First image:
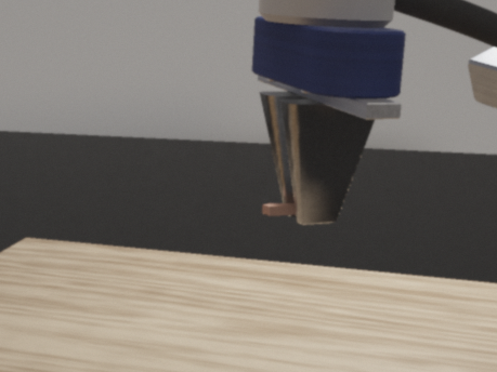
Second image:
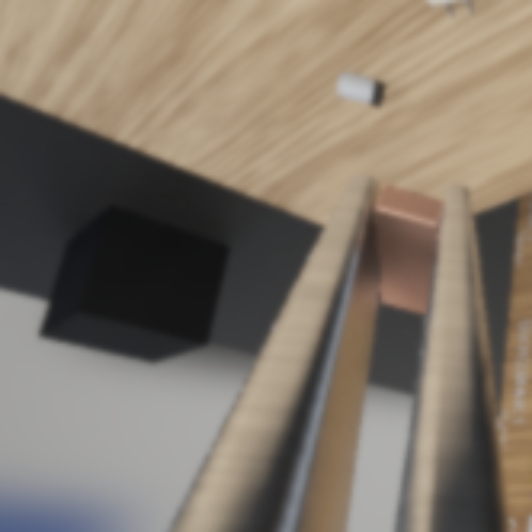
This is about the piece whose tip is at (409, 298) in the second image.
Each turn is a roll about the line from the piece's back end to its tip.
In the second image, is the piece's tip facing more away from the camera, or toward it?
away

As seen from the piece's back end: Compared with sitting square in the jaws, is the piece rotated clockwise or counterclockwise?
clockwise

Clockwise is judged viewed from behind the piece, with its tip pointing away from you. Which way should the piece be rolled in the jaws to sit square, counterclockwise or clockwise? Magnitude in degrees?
9° counterclockwise
